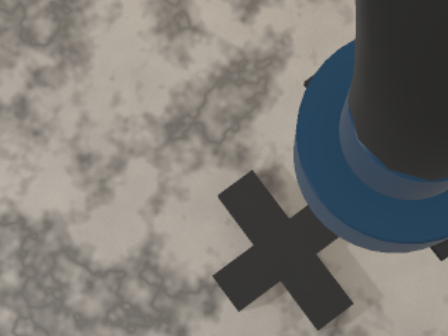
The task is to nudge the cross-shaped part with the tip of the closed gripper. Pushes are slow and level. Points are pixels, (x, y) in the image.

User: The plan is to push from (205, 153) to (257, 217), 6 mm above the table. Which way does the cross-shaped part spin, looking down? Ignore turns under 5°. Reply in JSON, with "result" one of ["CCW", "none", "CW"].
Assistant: {"result": "none"}
